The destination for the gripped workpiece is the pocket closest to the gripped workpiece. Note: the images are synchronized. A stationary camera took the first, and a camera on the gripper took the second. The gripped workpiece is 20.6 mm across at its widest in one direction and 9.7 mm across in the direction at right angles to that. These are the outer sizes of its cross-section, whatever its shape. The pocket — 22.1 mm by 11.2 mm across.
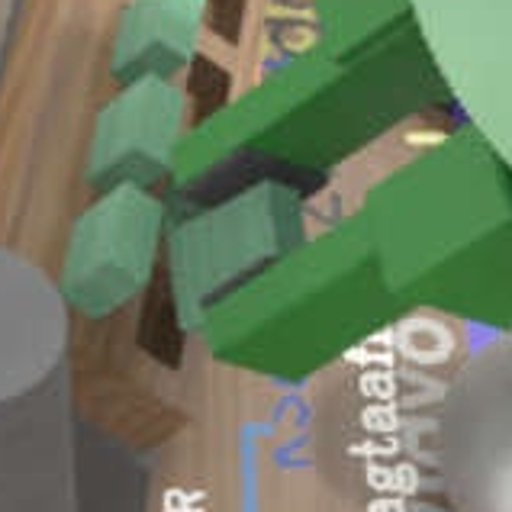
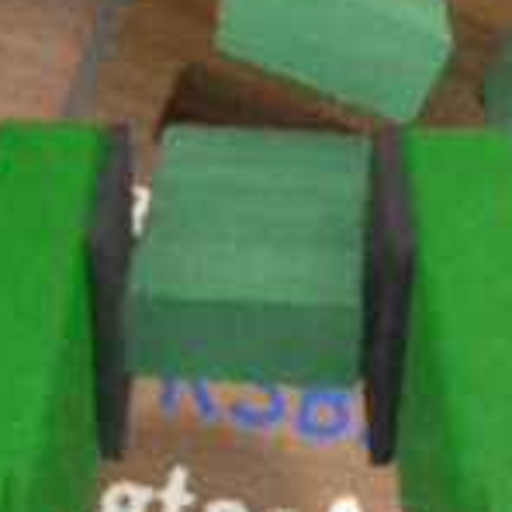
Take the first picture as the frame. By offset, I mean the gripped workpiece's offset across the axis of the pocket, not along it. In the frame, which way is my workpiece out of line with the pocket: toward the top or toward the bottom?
top
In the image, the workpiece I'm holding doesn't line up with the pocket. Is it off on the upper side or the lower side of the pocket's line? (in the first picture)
upper
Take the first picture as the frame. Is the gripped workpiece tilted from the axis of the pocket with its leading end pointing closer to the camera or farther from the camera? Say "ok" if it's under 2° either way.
Closer
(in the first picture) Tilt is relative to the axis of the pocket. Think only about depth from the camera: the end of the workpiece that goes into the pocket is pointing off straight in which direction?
Toward the camera
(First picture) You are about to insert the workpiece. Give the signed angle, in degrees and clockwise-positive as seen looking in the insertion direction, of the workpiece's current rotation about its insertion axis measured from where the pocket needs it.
-22°
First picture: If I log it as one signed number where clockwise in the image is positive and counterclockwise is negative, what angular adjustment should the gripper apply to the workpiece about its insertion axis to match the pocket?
22°
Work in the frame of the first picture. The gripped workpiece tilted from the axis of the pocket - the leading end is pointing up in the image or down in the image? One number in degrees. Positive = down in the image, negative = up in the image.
-5
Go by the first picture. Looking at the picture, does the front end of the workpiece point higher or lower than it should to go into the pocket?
higher
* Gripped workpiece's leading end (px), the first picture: [189, 286]
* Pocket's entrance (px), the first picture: [164, 316]
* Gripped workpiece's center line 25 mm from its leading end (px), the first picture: [283, 237]
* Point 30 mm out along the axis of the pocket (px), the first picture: [261, 248]
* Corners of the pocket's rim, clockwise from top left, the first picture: [151, 258], [194, 287], [178, 374], [134, 345]
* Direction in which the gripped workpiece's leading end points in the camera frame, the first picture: [-0.68, 0.48, 0.55]
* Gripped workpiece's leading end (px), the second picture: [265, 169]
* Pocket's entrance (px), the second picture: [259, 140]
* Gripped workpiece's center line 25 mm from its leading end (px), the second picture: [243, 328]
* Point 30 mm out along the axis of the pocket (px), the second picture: [246, 287]
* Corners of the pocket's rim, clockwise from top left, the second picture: [184, 58], [372, 135], [329, 216], [147, 145]
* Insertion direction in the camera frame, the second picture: [0.04, -0.50, 0.86]
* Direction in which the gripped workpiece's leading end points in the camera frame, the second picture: [0.08, -0.59, 0.80]
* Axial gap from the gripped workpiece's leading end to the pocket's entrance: 10.4 mm
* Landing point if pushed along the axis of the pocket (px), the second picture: [268, 125]
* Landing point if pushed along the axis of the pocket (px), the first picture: [157, 309]
